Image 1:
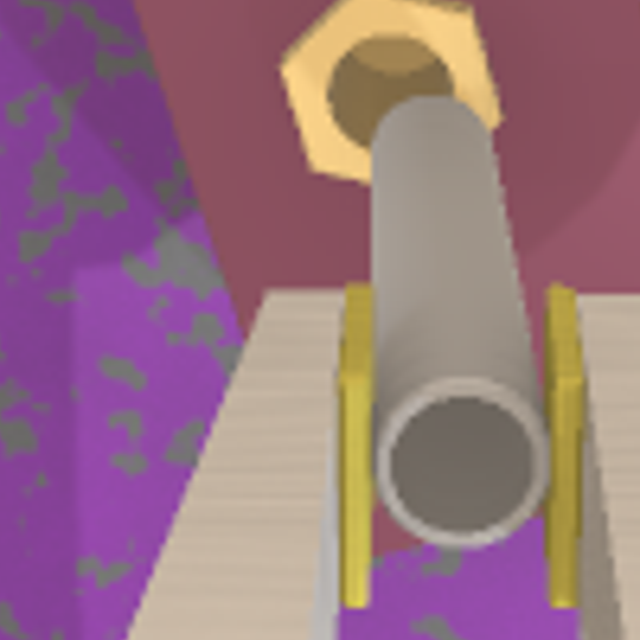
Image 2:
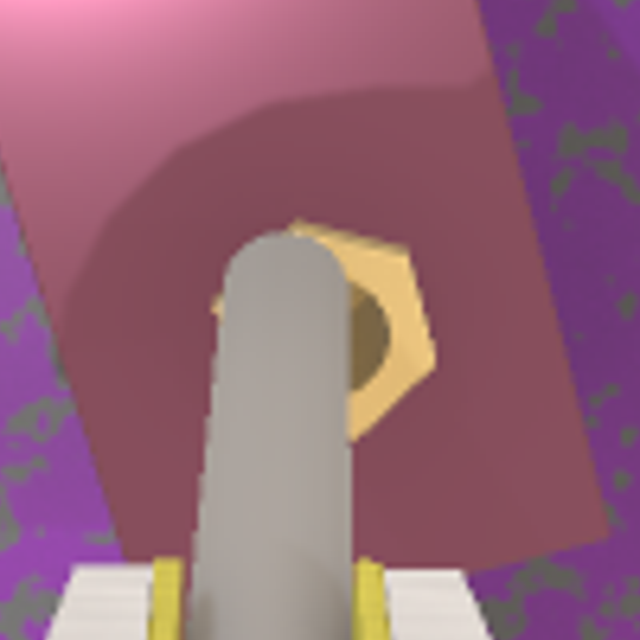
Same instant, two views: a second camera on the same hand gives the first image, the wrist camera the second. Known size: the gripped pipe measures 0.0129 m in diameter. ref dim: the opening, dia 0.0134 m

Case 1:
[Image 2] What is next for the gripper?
Swing the gripped pipe's back end 2 degrees to the right and 5 degrees nearer to the camera, pivoting on its tip. Move the gripped pipe 3.9 mm to the right and 6.2 mm further from the camera. Then guide it straight in.

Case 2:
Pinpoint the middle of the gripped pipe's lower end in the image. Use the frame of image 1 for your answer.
(432, 153)

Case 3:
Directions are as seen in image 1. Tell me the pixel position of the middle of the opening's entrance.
(391, 94)

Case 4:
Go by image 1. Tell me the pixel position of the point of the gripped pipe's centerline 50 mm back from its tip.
(446, 303)

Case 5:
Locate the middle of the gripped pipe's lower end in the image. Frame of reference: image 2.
(285, 290)

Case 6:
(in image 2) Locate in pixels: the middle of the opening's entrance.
(326, 337)

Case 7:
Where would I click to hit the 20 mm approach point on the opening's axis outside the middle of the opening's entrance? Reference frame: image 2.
(332, 401)

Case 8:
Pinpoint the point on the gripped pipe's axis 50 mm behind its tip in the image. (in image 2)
(275, 513)

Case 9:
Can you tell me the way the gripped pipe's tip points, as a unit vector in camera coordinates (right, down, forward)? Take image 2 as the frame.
[0.03, -0.39, 0.92]

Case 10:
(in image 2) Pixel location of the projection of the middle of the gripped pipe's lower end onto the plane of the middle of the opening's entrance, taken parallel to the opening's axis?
(285, 284)

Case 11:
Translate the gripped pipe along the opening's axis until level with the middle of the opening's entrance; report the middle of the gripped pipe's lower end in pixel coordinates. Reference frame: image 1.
(432, 146)

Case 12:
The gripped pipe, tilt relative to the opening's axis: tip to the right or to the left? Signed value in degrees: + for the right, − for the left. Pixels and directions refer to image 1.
-1

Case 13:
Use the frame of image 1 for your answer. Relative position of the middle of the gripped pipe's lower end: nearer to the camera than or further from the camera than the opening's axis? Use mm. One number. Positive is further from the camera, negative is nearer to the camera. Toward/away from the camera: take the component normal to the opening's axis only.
5.7

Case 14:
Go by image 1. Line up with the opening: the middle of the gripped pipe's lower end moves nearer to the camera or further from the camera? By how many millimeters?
Nearer, 5.7 mm
